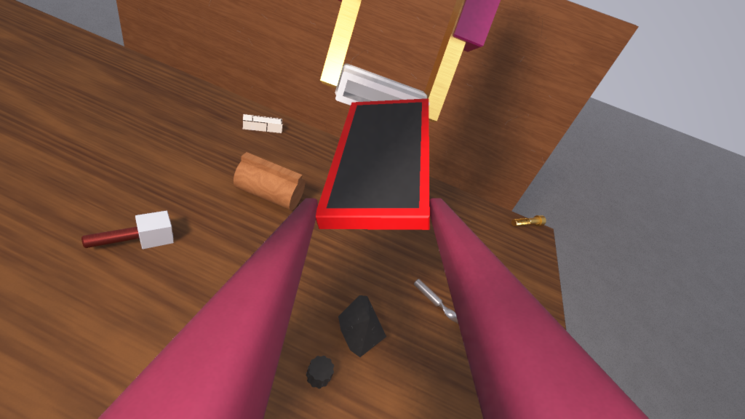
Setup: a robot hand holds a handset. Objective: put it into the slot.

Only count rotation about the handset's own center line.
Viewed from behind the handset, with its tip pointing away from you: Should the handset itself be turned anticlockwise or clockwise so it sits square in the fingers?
clockwise
